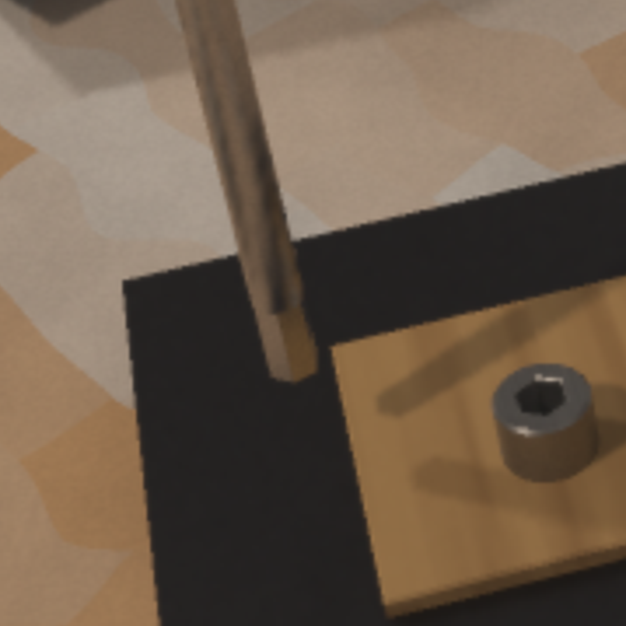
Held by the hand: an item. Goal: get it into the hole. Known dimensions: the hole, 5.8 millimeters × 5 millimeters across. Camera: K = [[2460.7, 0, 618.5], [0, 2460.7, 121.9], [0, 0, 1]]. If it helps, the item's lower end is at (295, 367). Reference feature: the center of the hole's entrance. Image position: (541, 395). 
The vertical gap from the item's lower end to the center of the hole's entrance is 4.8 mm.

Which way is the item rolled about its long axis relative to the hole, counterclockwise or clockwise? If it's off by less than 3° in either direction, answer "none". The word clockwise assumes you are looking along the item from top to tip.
Clockwise
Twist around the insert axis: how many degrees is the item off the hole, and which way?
9°, clockwise
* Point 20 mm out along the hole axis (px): (515, 253)
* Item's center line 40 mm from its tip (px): (219, 59)
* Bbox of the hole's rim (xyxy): [515, 377, 566, 413]
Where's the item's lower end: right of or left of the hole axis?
Left
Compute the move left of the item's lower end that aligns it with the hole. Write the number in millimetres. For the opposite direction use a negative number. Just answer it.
-24.4
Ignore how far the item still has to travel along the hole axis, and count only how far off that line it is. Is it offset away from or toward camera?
Away
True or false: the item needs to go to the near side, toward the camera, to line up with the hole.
True
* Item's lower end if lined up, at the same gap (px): (535, 362)
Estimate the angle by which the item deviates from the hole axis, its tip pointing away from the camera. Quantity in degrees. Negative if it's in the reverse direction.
-1
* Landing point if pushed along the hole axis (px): (303, 400)
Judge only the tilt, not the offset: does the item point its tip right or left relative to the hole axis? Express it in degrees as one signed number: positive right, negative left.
-1
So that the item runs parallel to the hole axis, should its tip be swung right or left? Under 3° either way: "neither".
neither
